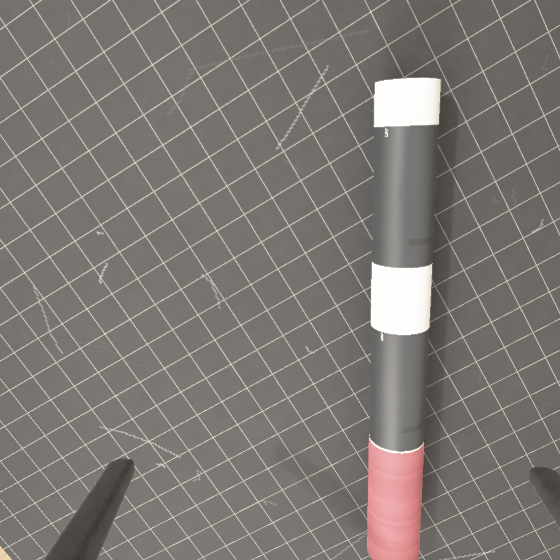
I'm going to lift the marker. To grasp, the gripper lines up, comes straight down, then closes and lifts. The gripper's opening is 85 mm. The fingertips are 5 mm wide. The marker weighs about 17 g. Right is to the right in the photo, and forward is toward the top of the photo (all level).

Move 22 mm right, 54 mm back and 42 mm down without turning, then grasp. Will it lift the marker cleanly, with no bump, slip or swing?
Yes.
